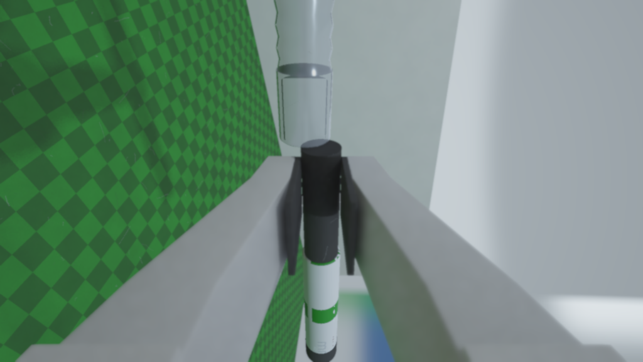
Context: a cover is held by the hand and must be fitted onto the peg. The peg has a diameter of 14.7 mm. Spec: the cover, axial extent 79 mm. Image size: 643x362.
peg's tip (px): x=321, y=147
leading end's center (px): x=304, y=136
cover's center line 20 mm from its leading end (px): x=304, y=83
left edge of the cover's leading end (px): x=279, y=136
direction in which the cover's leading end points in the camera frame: [-0.02, 0.85, 0.53]
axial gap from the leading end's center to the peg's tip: 1 mm
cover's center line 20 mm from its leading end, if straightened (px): x=303, y=82
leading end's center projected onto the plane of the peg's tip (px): x=304, y=138
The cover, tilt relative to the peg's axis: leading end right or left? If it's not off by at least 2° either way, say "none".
none
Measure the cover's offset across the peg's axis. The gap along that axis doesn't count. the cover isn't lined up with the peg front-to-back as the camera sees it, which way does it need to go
forward, toward the camera
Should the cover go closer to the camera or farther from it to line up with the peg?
Closer
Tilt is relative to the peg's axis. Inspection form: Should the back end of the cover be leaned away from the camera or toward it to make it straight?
The back end should be leaned 2° away from the camera.
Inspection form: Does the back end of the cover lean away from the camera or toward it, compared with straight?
The back end leans 2° toward the camera.
